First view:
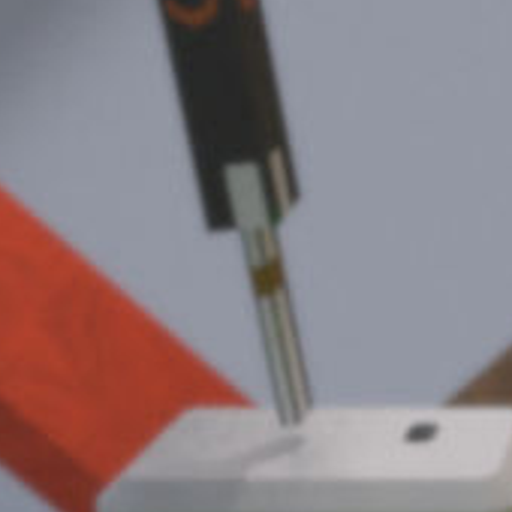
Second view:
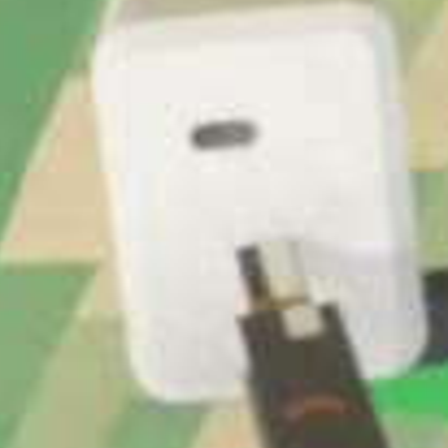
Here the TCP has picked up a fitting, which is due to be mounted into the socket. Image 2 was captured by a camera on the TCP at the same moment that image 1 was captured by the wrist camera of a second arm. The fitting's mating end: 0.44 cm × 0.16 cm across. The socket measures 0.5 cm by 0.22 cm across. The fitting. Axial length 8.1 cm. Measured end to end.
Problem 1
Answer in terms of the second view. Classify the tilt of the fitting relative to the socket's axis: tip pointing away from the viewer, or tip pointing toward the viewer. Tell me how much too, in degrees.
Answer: 5° toward
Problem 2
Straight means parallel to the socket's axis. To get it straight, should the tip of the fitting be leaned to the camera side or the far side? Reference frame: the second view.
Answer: Lean it 5° to the far side.
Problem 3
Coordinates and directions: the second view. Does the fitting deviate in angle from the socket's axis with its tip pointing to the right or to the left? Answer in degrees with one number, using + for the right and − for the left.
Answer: -8
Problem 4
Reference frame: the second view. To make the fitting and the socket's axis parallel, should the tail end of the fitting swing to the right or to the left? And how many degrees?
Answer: 8° left
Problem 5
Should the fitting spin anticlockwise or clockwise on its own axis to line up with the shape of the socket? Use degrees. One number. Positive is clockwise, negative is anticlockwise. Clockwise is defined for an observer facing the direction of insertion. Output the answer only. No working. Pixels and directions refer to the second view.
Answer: -1
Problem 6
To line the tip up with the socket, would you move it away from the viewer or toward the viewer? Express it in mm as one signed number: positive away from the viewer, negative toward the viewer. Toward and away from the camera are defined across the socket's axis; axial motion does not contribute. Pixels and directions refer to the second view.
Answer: -8.0
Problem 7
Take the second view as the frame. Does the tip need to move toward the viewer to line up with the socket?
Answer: Yes
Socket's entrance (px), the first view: (421, 432)
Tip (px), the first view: (297, 415)
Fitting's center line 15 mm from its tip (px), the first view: (254, 212)
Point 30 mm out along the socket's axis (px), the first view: (405, 8)
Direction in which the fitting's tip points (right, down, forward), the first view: [0.12, 0.94, 0.33]
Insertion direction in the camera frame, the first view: [0.00, 0.97, 0.22]
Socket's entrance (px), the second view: (224, 135)
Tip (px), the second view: (262, 252)
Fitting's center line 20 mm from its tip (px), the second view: (300, 374)
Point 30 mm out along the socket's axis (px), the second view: (212, 266)
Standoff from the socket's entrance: 1.8 mm
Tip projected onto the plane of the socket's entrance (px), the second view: (263, 244)
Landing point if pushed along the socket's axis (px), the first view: (298, 439)
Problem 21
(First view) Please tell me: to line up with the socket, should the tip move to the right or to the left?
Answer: Right
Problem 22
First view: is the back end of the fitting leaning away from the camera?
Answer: no
